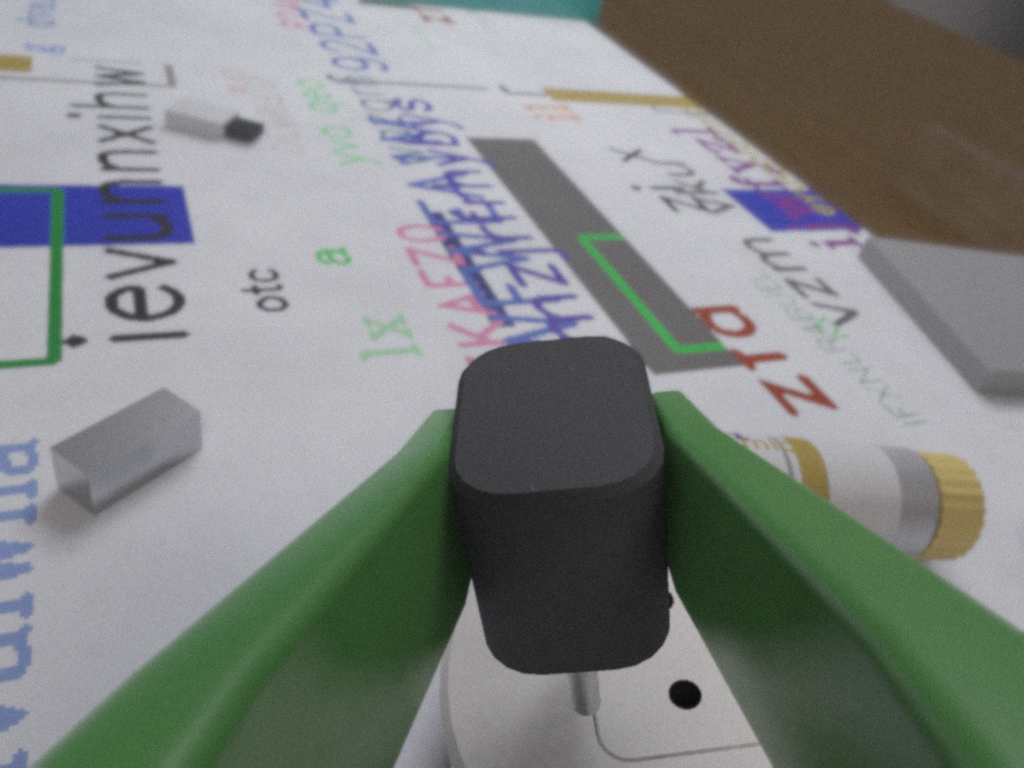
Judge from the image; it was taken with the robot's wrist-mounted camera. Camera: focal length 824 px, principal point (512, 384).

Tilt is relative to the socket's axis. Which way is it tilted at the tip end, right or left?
right
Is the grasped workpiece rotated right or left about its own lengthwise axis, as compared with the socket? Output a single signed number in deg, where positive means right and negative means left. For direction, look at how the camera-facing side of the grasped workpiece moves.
-5
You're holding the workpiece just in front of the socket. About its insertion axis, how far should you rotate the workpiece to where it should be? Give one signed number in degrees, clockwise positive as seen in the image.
-5°
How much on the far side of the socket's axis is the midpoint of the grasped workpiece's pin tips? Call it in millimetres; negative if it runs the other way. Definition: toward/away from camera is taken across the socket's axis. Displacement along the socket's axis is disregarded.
-9.2
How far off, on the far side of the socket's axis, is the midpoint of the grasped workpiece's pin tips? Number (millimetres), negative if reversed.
-9.2
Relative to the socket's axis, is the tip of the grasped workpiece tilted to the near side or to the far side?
Near side
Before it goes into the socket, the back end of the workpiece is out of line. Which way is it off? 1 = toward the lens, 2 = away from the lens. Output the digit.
2
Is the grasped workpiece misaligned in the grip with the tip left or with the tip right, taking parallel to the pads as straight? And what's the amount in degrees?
Right, 1°
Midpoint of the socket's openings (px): (671, 644)
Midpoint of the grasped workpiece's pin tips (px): (583, 653)
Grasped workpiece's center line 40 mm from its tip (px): (558, 461)
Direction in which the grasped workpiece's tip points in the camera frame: [0.13, 0.82, 0.55]
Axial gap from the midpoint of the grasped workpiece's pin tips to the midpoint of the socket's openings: 10.4 mm
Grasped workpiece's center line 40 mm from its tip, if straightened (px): (573, 479)
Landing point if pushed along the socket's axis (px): (585, 688)
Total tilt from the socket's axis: 6°
